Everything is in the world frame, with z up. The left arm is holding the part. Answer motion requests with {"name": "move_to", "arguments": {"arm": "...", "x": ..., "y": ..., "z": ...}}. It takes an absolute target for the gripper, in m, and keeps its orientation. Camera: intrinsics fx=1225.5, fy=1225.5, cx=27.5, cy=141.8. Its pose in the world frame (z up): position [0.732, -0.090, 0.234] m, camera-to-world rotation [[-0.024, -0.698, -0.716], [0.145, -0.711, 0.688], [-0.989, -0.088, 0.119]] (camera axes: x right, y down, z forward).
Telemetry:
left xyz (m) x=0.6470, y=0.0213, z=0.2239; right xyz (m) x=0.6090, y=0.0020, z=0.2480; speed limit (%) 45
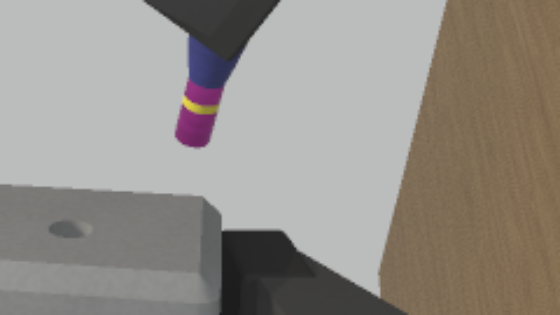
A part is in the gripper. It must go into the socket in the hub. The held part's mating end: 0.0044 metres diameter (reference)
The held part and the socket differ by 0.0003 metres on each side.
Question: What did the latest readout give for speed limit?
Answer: 45%
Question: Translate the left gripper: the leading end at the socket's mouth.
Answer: {"name": "move_to", "arguments": {"arm": "left", "x": 0.6485, "y": 0.0037, "z": 0.2368}}
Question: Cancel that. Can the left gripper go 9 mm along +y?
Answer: {"name": "move_to", "arguments": {"arm": "left", "x": 0.6470, "y": 0.0303, "z": 0.2239}}
